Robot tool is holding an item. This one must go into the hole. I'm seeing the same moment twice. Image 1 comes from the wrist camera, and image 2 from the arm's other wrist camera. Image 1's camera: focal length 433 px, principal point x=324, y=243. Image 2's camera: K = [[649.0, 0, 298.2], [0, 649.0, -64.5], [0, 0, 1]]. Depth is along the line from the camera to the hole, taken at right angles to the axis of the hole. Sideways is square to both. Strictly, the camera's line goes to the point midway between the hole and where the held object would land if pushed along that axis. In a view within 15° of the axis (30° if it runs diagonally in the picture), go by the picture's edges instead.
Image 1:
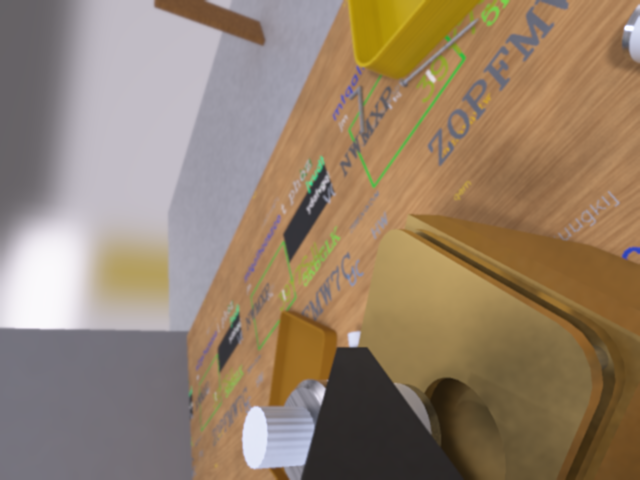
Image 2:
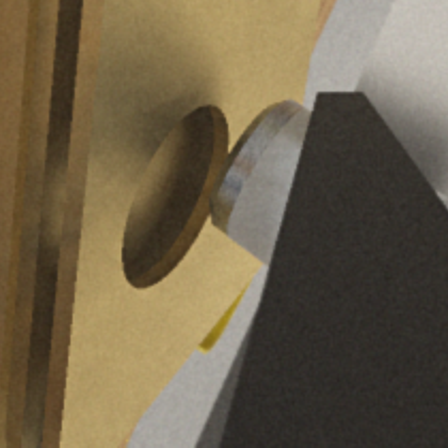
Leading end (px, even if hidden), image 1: x=410, y=431
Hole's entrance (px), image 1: x=457, y=438
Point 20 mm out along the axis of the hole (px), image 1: x=394, y=455
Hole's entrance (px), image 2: x=181, y=193
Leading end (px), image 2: x=246, y=155
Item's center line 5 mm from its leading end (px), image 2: x=269, y=170
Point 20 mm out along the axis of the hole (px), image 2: x=284, y=239
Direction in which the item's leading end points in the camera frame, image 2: [-0.83, -0.44, 0.35]
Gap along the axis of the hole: 6.6 mm
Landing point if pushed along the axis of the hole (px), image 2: x=216, y=142
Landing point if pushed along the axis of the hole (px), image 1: x=429, y=427
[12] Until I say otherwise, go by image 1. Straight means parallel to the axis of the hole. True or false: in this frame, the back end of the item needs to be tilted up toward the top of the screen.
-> False
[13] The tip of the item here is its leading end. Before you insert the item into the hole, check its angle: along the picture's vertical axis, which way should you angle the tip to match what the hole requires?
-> Up
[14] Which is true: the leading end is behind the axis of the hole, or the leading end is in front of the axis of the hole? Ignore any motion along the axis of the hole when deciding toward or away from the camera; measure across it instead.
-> Behind
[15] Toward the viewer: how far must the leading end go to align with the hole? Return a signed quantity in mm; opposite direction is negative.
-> 10.4
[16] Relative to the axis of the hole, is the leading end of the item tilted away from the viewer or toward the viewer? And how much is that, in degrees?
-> Away, 11°
